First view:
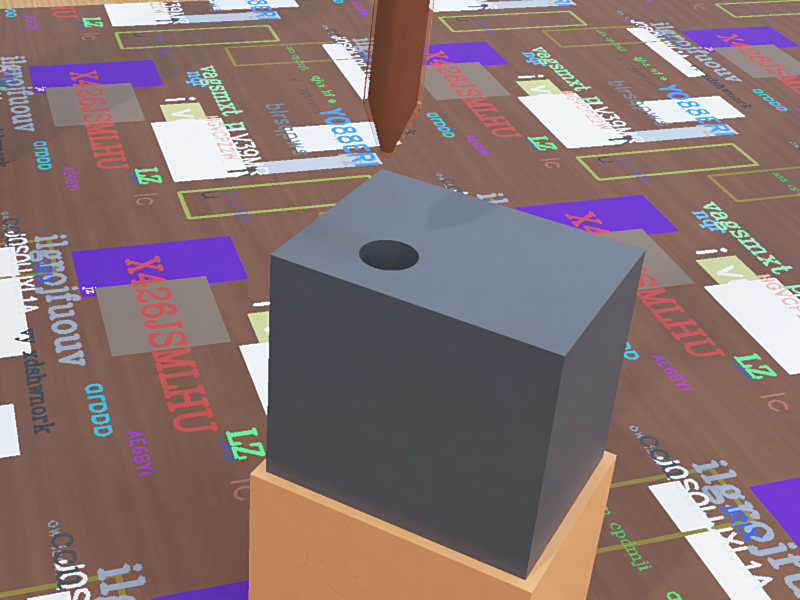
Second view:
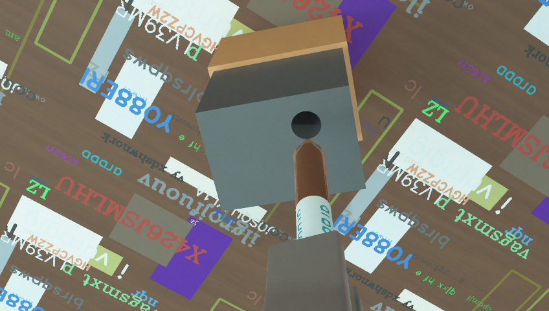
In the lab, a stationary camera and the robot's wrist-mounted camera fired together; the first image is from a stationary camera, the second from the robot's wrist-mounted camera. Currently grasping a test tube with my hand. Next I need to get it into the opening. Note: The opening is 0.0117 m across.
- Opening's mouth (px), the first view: (389, 254)
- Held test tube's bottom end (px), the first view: (386, 154)
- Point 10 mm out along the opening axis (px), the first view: (392, 209)
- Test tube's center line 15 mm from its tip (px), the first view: (395, 75)
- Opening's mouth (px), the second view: (306, 125)
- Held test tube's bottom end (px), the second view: (307, 142)
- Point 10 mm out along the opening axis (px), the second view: (306, 135)
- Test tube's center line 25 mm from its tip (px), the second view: (310, 181)
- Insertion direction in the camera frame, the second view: [0.05, -0.43, 0.90]
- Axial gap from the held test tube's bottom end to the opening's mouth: 22.0 mm
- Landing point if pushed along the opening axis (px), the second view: (307, 119)
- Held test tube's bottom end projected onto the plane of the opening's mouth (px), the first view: (378, 258)
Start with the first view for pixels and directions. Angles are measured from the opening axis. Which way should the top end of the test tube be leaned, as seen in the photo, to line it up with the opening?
Left
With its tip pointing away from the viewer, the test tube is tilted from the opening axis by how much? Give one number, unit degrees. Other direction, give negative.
-7.1
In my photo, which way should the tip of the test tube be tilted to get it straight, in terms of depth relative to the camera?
Away from the camera
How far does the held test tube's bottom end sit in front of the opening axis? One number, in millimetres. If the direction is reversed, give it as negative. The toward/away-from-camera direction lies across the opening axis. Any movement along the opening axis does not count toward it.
1.6
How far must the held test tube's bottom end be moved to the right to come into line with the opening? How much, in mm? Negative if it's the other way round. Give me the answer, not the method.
1.9
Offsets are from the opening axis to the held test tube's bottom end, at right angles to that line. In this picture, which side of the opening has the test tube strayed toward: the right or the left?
It has strayed toward the left.
